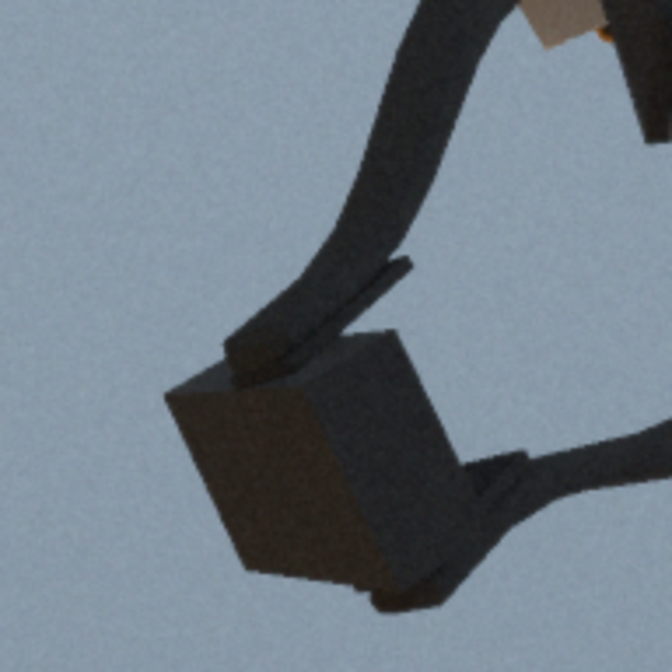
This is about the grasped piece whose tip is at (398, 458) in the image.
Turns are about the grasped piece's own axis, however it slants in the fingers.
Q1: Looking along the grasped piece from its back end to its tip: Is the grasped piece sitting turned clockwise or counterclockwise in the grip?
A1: counterclockwise
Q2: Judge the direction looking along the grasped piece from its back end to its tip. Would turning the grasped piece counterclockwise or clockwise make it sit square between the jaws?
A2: clockwise
